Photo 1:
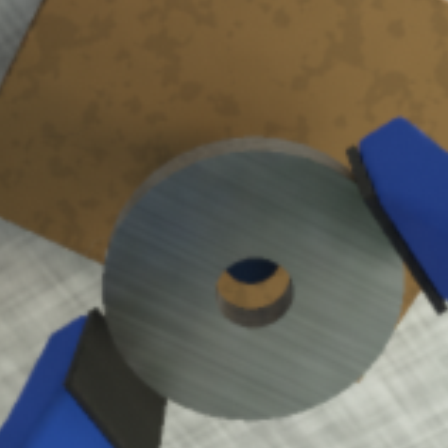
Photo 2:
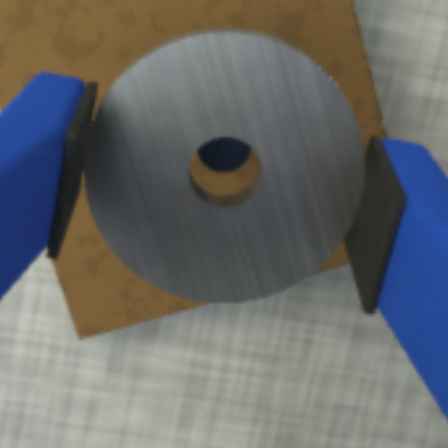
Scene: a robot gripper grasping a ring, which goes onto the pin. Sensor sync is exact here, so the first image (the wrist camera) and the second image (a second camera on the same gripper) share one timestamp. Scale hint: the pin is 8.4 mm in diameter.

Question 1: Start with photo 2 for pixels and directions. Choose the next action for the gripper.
It's lined up and straight, so guide it straight on.
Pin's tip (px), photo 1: (251, 258)
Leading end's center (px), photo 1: (252, 274)
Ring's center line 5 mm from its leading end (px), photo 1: (254, 290)
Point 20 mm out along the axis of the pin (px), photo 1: (261, 323)
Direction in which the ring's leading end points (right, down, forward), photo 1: [-0.08, -0.42, 0.91]
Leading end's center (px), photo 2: (224, 161)
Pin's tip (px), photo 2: (223, 146)
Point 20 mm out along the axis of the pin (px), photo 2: (227, 182)
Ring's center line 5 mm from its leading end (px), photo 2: (225, 171)
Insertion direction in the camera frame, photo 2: [-0.05, -0.24, 0.97]
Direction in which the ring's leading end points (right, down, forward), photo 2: [-0.06, -0.24, 0.97]
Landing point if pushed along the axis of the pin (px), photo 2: (222, 150)
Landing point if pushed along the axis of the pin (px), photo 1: (249, 254)
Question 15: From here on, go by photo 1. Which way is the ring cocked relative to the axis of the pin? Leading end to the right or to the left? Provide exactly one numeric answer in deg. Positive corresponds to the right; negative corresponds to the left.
0
